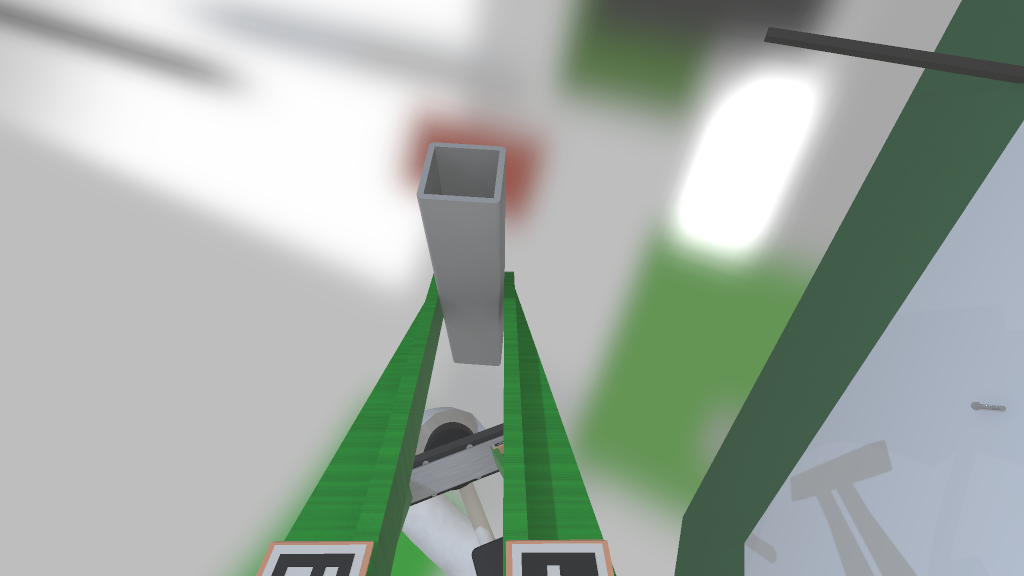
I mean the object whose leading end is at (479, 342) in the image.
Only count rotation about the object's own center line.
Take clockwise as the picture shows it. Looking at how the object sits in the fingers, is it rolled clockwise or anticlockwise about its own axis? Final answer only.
clockwise

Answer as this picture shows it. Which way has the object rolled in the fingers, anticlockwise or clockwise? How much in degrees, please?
clockwise, 4°

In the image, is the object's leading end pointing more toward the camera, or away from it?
away
